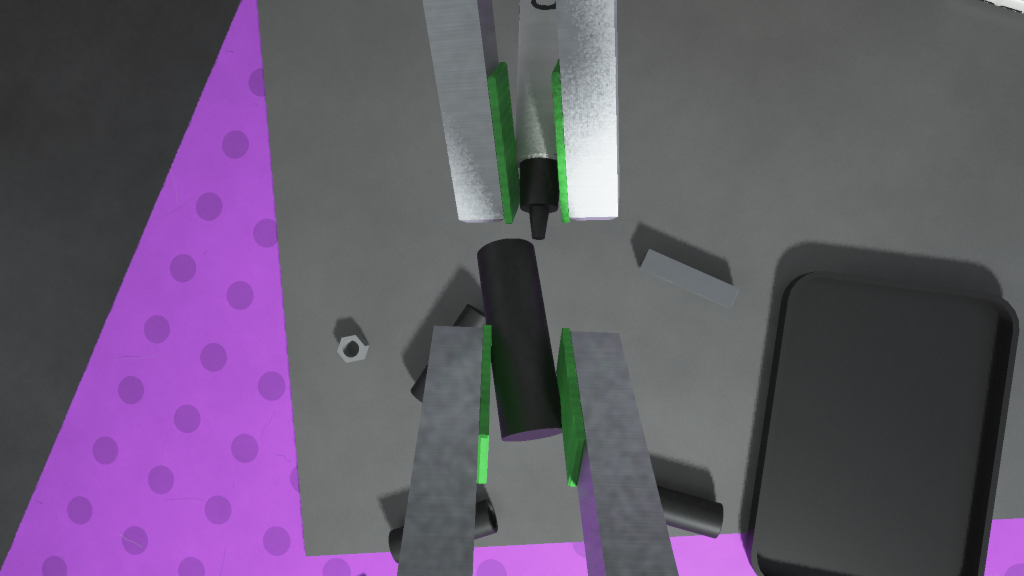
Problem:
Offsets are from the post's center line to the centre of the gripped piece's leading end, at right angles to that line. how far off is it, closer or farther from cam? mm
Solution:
farther, 6.5 mm
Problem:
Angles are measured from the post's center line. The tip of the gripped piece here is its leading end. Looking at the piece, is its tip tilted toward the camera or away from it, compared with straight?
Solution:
away
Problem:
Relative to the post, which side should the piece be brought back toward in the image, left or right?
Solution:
Right
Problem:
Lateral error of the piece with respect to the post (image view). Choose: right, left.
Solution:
Left
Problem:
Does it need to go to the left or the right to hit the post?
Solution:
right
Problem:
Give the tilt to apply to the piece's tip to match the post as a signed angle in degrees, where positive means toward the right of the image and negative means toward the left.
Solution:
+10.0°
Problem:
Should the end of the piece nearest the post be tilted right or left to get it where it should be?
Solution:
right
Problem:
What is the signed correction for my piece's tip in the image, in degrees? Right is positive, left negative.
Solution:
10.0°
